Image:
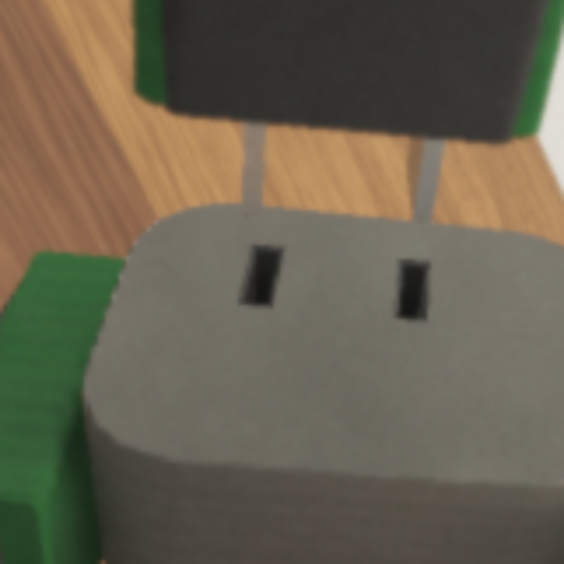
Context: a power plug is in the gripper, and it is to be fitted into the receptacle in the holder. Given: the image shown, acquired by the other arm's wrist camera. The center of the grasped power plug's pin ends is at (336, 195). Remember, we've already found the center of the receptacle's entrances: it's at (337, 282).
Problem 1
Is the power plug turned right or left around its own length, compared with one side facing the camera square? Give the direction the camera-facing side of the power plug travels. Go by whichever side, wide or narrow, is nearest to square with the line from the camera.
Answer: Right
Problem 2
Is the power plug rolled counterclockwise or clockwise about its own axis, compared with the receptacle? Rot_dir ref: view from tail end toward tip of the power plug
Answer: Counterclockwise
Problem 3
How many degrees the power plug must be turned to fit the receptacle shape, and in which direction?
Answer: 8° clockwise
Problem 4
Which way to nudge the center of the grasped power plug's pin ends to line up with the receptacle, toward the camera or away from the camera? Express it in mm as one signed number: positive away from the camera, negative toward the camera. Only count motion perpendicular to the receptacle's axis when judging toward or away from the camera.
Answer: 2.2
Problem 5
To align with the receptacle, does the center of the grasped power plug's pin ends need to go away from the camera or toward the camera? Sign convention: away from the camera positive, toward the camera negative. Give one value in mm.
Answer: 2.2
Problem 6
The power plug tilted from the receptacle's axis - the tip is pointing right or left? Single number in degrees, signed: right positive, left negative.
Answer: -1
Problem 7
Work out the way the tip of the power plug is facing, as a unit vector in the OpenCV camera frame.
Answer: [-0.19, 0.74, 0.64]
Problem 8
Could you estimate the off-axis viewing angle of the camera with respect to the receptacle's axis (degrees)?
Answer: 48°
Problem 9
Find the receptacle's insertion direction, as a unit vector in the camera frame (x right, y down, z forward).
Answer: [-0.17, 0.77, 0.62]
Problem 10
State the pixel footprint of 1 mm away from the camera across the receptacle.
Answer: 7.9
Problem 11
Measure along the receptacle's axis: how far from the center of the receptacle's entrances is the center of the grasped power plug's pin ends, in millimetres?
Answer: 11.0 mm
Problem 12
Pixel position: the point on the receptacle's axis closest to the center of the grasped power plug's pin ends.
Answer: (345, 179)
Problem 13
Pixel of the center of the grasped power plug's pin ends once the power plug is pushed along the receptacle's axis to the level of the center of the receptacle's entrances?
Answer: (329, 298)
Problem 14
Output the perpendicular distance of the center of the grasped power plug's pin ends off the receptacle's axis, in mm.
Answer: 2.2 mm
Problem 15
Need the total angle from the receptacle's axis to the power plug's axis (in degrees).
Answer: 3°
